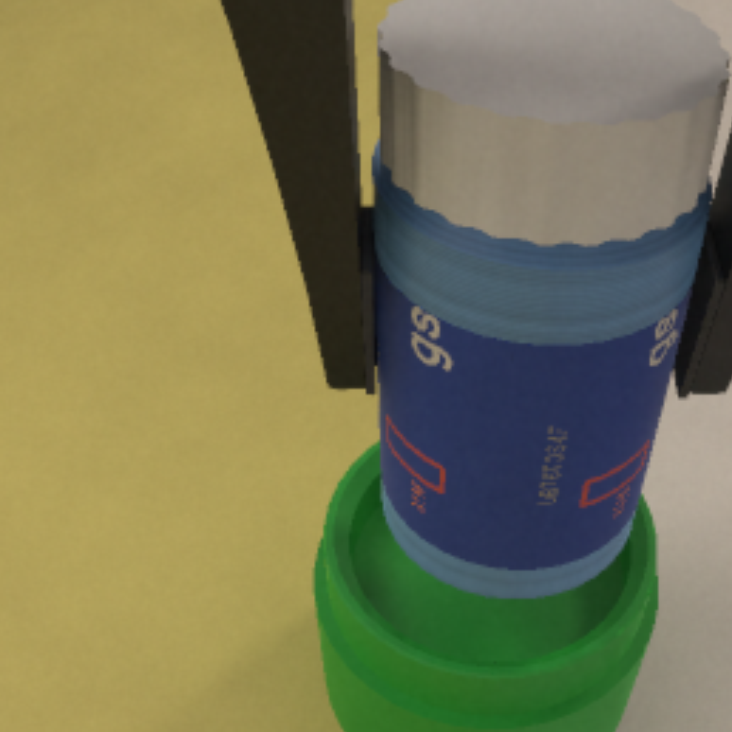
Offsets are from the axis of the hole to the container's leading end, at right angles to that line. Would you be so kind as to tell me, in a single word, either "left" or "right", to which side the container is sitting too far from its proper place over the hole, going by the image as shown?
right

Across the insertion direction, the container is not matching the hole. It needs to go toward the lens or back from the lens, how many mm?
Back from the lens, 1.1 mm.

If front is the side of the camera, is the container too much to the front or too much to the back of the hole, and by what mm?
Too much to the front, 1.1 mm.

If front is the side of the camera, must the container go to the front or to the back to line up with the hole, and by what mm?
To the back, 1.1 mm.
